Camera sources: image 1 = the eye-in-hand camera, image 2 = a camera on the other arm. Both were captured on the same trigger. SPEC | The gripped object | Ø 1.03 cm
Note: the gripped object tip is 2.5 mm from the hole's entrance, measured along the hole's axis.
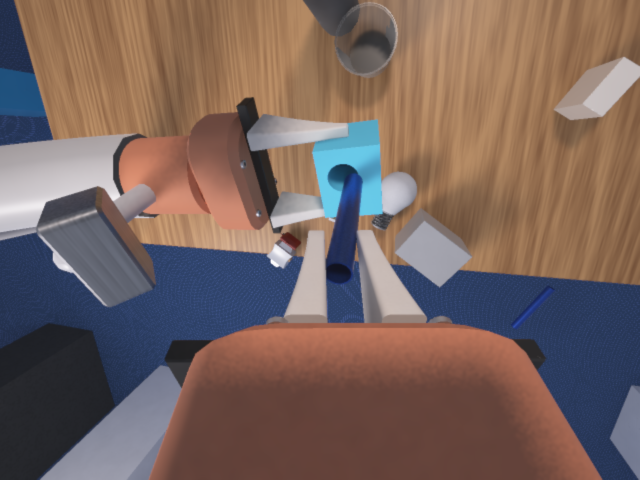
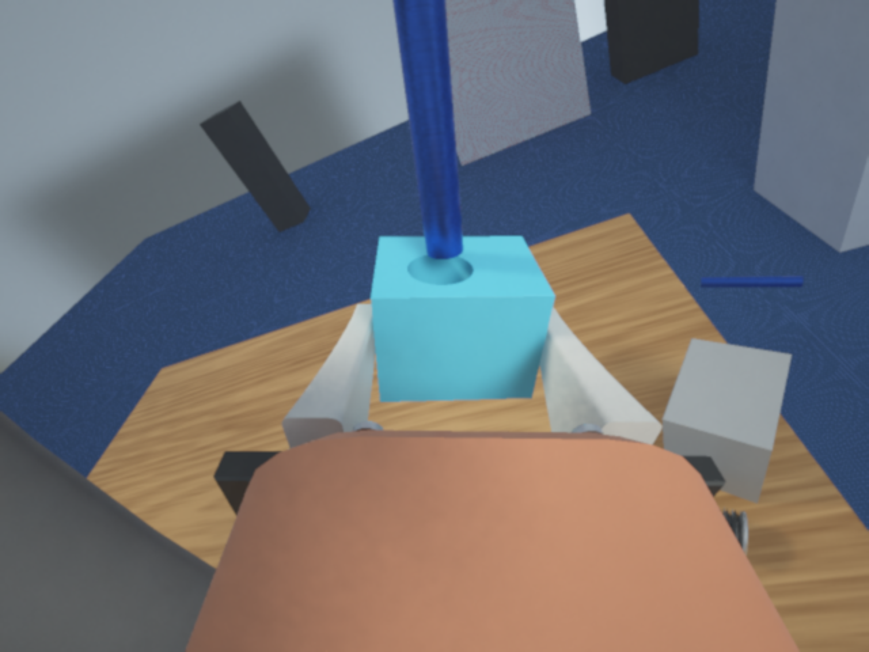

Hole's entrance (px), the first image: (343, 178)
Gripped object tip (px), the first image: (353, 182)
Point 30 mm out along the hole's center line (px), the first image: (339, 209)
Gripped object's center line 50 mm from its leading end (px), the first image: (345, 231)
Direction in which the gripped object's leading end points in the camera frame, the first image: [0.16, -0.57, 0.81]
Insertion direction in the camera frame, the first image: [0.11, -0.67, 0.74]
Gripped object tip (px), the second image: (445, 250)
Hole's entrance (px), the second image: (440, 268)
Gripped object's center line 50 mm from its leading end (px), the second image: (421, 24)
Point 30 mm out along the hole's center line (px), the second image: (444, 148)
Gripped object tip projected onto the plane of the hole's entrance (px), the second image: (444, 258)
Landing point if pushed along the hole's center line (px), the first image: (353, 179)
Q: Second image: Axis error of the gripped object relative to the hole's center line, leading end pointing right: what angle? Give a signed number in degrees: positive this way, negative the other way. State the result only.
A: 7
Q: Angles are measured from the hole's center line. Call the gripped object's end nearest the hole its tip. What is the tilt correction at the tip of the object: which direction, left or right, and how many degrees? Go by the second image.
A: Left, 7°
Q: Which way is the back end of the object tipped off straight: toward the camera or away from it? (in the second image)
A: The back end is tipped toward the camera.
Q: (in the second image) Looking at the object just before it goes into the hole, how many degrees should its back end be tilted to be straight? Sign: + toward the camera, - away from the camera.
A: -2°
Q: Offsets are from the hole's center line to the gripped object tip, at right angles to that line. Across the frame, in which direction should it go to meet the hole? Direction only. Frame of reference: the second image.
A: left
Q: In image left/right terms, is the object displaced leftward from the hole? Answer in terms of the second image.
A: No
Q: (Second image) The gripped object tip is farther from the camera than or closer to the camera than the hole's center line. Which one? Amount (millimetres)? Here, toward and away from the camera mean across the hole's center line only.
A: Farther, 5.8 mm
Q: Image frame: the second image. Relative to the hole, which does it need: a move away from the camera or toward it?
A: toward
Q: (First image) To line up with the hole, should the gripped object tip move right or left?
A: Left
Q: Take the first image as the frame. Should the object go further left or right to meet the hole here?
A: left
